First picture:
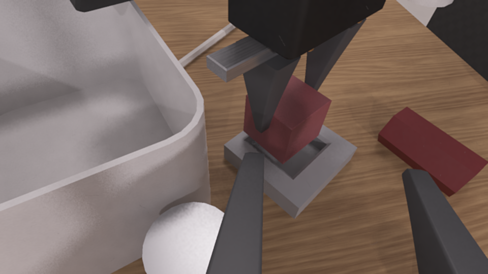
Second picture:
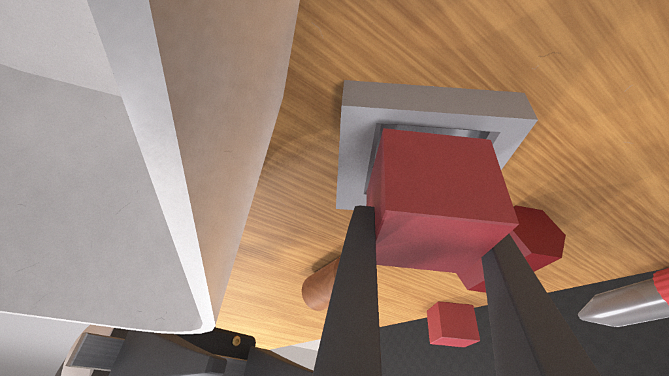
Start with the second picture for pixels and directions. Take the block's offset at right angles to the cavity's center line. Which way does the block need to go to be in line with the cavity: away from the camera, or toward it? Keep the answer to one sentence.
It needs to go away from the camera.
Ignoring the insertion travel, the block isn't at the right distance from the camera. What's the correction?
Move it farther from the camera.
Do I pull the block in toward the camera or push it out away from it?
Push it out away from the camera, 6 mm.
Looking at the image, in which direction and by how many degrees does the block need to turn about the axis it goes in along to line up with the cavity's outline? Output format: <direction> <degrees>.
counterclockwise 2
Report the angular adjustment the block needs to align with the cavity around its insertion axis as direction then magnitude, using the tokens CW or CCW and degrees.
CCW 2
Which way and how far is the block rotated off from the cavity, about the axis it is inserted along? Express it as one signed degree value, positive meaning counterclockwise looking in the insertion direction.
-2°
